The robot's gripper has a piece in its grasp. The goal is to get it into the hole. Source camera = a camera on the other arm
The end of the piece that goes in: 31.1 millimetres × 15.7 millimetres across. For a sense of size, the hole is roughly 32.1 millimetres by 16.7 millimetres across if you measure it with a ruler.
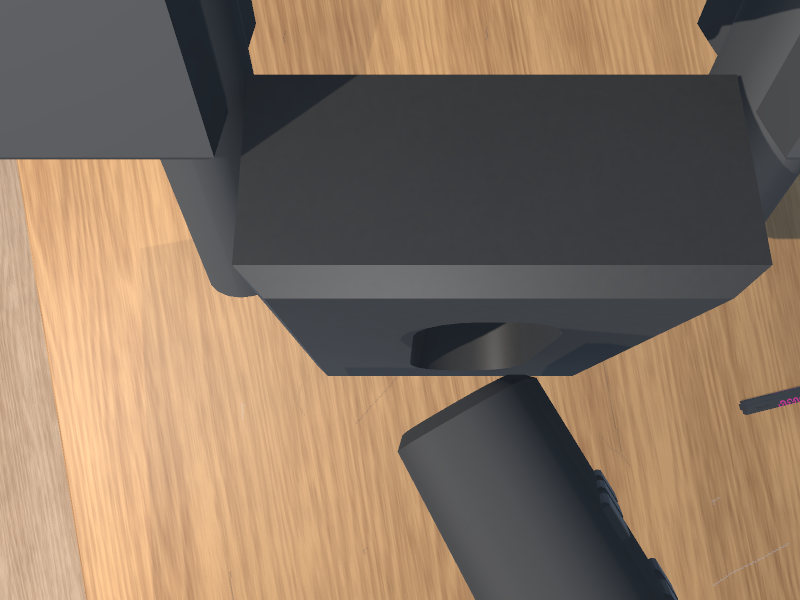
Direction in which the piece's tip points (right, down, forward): [-0.48, -0.84, 0.26]
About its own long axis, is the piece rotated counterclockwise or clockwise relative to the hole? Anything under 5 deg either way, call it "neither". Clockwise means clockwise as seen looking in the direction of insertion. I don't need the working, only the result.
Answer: Counterclockwise
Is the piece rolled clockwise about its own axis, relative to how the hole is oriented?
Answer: No
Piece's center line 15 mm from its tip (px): [536, 516]
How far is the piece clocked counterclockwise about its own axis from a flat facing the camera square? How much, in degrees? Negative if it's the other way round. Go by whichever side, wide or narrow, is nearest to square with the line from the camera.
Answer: 10
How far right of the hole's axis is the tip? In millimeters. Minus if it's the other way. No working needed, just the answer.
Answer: -0.9
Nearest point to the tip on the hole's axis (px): [477, 403]
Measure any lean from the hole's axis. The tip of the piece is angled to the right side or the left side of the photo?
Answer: It is angled to the left side.
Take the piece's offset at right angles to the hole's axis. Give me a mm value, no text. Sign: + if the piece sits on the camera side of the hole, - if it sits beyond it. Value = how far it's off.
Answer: 2.3
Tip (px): [470, 401]
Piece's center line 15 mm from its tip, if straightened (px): [474, 532]
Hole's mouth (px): [475, 351]
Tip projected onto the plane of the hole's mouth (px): [468, 348]
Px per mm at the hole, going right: 7.8
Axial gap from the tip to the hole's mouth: 6.6 mm
